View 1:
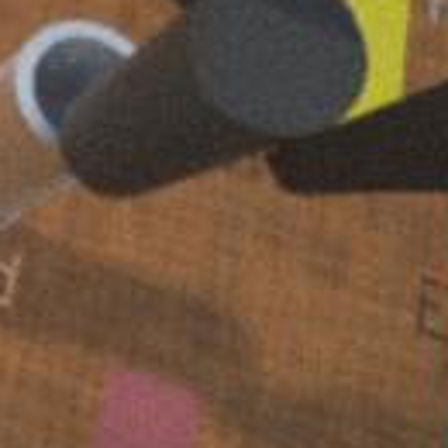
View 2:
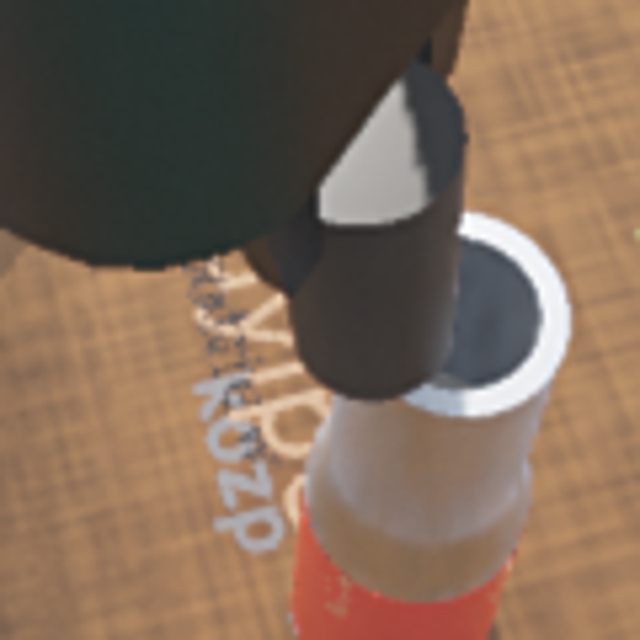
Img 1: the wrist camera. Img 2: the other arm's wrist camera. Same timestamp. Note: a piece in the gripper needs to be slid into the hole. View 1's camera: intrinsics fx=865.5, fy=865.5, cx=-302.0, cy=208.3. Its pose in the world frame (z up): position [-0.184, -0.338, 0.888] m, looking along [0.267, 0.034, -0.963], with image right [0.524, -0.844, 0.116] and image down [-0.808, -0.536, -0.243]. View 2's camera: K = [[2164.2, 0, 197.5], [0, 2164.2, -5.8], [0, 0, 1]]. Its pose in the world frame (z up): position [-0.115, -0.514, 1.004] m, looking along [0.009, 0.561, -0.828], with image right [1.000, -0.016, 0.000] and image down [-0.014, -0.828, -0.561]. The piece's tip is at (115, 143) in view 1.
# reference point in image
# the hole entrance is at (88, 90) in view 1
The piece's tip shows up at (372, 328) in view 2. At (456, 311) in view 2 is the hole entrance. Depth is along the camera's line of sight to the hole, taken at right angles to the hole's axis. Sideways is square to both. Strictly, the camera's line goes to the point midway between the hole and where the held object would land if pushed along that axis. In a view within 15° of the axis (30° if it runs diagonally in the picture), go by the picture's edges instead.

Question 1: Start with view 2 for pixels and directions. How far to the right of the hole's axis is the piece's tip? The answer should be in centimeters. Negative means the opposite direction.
-1.1
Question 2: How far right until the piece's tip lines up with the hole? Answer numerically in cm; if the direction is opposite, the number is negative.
+1.1
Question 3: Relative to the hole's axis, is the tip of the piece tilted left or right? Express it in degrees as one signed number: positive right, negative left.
+6
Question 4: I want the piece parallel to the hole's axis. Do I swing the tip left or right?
left
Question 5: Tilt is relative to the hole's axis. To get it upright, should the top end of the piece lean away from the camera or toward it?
toward
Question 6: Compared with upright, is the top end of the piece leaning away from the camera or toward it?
away
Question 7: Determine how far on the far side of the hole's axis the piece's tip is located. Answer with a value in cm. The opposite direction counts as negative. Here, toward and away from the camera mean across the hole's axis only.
-0.9
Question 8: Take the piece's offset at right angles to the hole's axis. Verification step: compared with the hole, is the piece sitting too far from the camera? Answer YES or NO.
NO
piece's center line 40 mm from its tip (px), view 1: (252, 64)
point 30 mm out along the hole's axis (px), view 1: (187, 23)
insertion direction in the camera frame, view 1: [-0.12, 0.24, 0.96]
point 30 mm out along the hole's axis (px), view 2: (480, 205)
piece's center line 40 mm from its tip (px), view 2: (362, 159)
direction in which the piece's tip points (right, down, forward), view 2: [0.09, 0.61, 0.79]
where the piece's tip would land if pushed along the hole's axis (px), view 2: (368, 356)
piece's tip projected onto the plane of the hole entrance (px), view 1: (90, 157)
